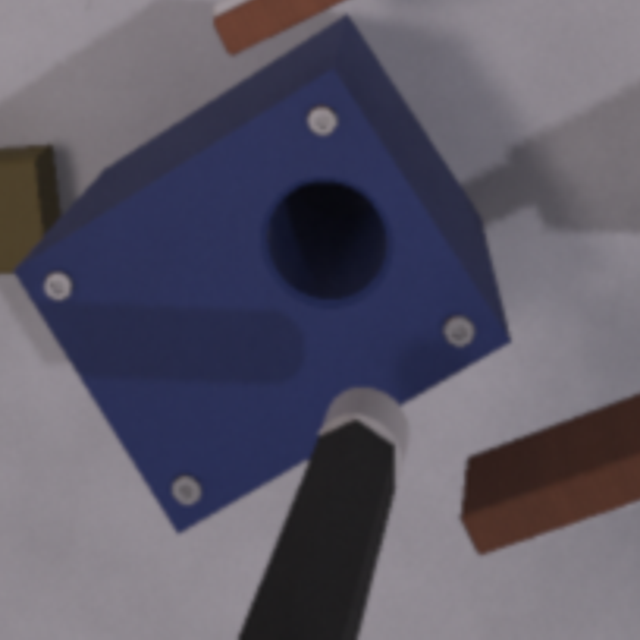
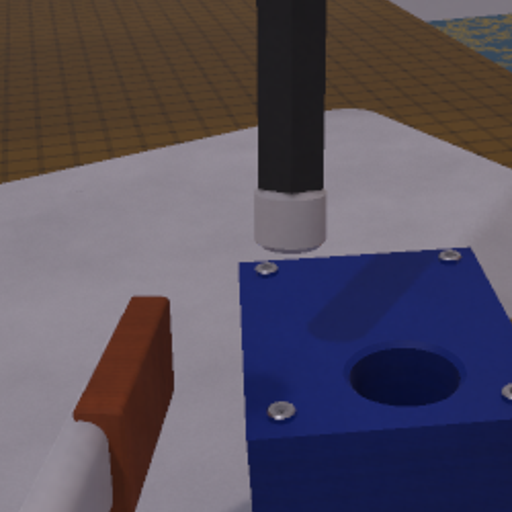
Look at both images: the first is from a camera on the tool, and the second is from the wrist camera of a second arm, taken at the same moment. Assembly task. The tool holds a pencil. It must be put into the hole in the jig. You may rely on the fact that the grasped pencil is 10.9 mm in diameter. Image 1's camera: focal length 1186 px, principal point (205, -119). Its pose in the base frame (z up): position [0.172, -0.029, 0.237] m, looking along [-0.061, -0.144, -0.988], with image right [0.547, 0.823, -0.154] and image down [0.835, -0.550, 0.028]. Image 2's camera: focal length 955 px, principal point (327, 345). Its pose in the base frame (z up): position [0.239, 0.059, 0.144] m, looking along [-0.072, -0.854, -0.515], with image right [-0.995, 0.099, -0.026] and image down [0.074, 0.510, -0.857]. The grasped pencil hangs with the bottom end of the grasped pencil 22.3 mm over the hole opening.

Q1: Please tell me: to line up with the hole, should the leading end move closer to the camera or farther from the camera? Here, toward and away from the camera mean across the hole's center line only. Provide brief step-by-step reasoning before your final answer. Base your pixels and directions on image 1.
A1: Image 1: leading end at (369, 425), hole at (326, 242)
Image 2: leading end at (290, 244), hole at (404, 371)
Let g be the gap along the axis, d the offset away from image 1's camera, and s the offset to the right in image 1
s ≈ 8.2 mm
In image 1 it looks 21.4 mm out along the axis: 0.32 g + 0.95 d - 0.07 s = 21.4
In image 2 it looks 18.9 mm out along the axis: 0.84 g + 0.26 d - 0.47 s = 18.9
Solving: g = 22.2 mm, d = 15.6 mm
=> closer
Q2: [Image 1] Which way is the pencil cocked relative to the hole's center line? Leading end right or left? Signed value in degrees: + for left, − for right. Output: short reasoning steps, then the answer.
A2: Leading end at (369, 425)
30 mm back along its center line: (324, 562)
If it were straight, that would be at (363, 561)
The difference has a component of 39.2 px left
At about 9.57 px/mm, that's 39.2 / 9.57 = 4.1 mm
Its rear end leans asin(4.1 / 30) = 8° that way, so its leading end points right
=> -8
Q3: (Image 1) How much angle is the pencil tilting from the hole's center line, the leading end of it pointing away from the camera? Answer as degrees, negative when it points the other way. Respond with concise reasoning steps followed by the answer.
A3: If it were straight, the pencil would be seen about 26° from end-on
It's seen about 29° from end-on
Its rear end leans 29 - 26 = 3° farther from the camera, so its leading end points closer to the camera
=> -3
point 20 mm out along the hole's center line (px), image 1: (318, 291)
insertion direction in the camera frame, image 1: [0.15, -0.03, 0.99]
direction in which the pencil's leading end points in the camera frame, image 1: [0.29, -0.05, 0.96]
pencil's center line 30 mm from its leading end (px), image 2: (291, 38)
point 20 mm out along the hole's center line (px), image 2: (406, 260)
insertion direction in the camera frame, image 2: [0.03, 0.86, 0.52]
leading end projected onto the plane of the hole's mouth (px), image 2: (296, 368)
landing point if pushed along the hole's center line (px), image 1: (371, 353)
